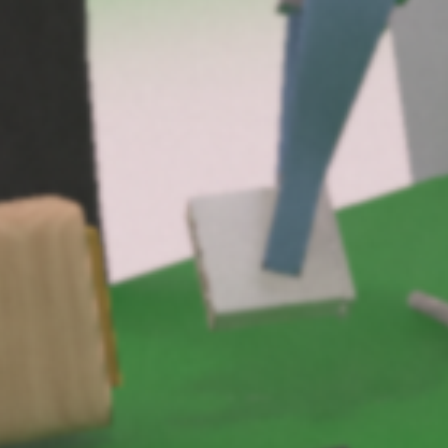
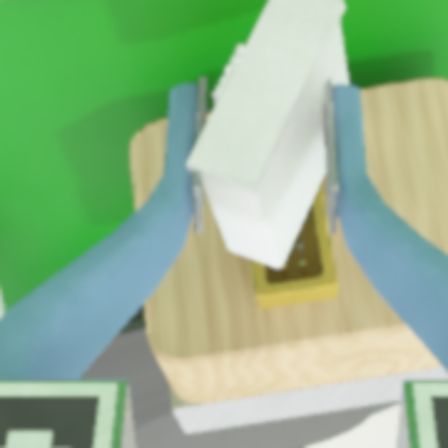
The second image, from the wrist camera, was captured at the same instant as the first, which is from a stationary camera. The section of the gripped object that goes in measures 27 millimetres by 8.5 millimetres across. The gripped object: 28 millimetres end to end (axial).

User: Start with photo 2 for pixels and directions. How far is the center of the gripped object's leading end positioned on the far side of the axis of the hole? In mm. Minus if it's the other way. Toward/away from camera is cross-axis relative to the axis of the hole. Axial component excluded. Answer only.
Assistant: -5.4

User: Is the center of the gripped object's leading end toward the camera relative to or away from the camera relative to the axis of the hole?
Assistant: toward

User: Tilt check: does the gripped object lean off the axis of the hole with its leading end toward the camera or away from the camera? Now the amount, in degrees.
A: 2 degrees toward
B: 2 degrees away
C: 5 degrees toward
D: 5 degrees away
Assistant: A

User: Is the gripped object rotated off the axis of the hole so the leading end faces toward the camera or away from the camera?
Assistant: toward

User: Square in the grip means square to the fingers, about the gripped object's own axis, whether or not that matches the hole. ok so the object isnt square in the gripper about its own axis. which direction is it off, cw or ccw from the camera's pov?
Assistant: cw

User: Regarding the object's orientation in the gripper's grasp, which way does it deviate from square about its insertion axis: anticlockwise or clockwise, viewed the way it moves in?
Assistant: Clockwise

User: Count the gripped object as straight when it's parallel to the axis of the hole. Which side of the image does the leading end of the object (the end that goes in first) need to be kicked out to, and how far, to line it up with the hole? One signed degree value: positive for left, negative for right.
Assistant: 3°

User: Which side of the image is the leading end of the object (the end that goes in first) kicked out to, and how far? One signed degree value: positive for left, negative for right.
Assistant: -3°

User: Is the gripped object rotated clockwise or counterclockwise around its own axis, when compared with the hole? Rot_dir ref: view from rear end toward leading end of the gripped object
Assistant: clockwise
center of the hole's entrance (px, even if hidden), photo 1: [106, 306]
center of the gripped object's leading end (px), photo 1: [199, 264]
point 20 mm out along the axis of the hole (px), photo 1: [205, 290]
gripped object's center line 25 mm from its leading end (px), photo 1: [322, 248]
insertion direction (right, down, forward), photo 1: [-0.98, 0.16, -0.08]
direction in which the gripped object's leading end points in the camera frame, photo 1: [-0.98, 0.14, -0.13]
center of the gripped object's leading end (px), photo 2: [291, 178]
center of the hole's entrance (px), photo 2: [282, 200]
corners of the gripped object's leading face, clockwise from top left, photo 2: [301, 92], [354, 109], [280, 269], [226, 249]
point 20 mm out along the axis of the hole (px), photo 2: [273, 145]
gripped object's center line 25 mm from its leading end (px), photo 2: [269, 92]
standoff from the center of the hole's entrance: 19.5 mm
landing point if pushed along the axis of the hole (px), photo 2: [298, 229]
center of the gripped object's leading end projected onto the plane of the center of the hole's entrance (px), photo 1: [103, 279]
